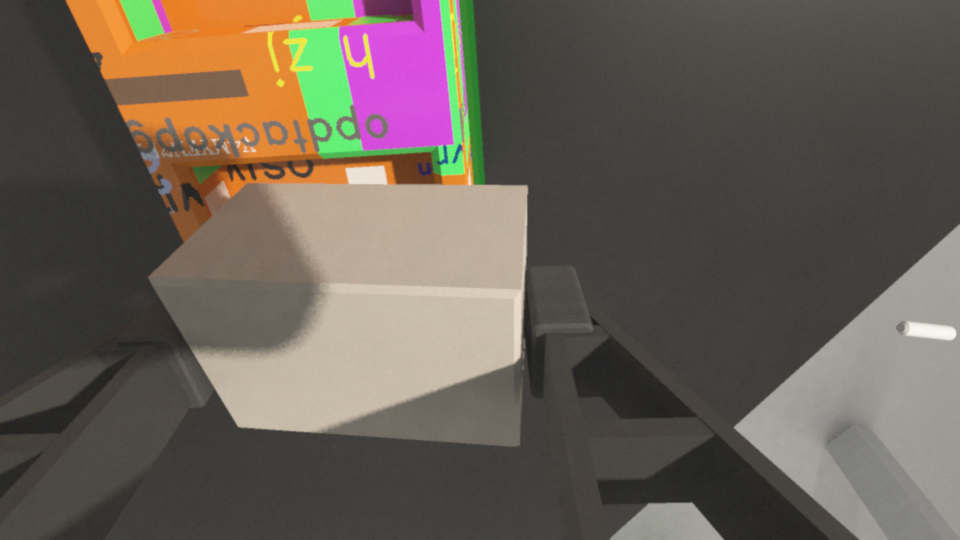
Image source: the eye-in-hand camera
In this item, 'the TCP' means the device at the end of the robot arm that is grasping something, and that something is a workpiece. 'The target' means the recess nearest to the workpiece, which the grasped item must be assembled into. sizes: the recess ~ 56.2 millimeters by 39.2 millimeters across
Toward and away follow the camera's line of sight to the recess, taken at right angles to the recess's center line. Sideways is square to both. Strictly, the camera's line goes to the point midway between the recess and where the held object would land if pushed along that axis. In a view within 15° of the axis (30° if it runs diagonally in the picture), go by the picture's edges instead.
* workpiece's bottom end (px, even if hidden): (398, 259)
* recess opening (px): (327, 238)
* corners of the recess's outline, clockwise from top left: (183, 170), (430, 154), (448, 295), (243, 305)
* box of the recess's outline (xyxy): [183, 154, 448, 305]
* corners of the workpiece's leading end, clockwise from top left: (255, 185), (522, 187), (521, 323), (303, 314)
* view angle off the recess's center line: 35.1°
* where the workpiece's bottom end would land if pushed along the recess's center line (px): (410, 215)
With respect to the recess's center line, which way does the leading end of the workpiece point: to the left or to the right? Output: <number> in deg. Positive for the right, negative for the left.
3.9
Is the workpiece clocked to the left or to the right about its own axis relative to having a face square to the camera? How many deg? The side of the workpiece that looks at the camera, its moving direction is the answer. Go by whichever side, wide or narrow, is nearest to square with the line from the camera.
left, 25.9°
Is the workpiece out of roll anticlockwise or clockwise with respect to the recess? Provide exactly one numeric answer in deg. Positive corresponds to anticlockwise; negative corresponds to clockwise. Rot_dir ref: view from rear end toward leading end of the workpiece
-1.3
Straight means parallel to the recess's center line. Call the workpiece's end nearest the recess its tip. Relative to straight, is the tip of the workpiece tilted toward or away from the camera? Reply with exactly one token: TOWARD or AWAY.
TOWARD
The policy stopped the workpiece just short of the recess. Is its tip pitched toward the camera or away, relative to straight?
Its tip is pitched toward the camera.
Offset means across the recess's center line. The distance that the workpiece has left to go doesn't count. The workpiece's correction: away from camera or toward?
Away from the camera.
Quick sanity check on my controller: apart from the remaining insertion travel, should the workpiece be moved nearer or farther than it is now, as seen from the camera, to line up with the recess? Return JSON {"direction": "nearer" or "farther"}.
{"direction": "farther"}
